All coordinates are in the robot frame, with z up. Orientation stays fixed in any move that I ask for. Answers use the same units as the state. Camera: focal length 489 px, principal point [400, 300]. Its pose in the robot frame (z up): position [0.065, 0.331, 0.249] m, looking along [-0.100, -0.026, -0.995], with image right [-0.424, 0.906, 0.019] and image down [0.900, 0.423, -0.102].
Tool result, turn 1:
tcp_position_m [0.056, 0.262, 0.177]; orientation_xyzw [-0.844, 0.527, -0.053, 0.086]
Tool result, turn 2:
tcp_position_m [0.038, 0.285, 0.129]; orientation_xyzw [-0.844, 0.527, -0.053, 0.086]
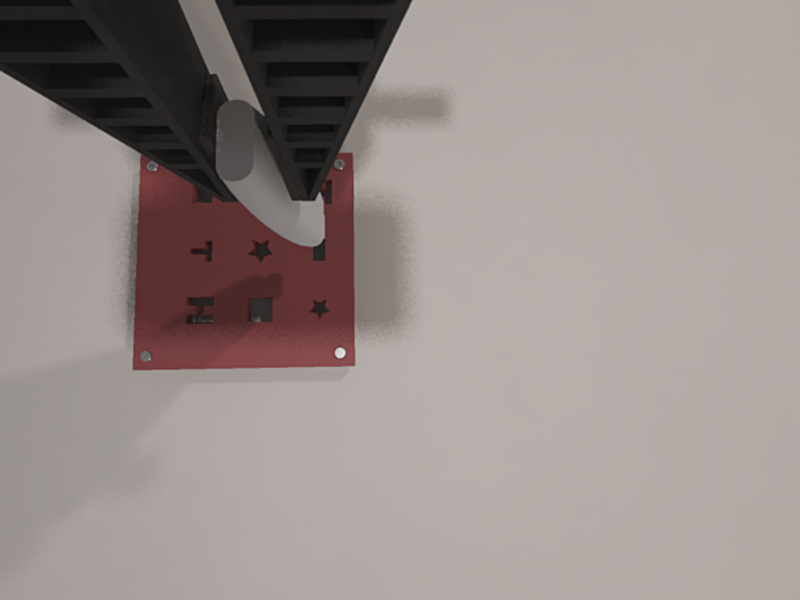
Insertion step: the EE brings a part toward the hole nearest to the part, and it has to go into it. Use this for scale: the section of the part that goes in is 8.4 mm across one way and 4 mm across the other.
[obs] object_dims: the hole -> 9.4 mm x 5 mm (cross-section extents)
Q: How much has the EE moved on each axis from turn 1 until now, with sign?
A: [-0.018, 0.023, -0.048]
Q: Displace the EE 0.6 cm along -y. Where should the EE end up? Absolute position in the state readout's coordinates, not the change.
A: [0.038, 0.279, 0.129]
